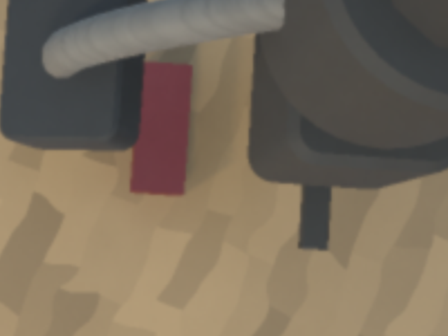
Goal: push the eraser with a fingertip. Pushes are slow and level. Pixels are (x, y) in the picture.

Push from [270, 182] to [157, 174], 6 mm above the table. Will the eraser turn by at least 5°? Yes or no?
Yes
